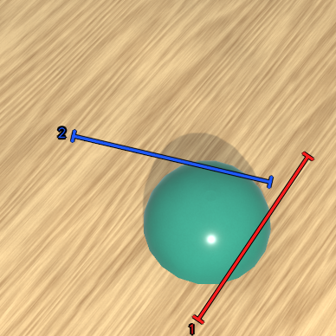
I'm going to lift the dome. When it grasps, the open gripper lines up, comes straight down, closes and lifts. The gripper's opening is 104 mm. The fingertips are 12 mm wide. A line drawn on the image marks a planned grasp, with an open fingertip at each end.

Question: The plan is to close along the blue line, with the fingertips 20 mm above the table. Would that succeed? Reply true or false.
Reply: false
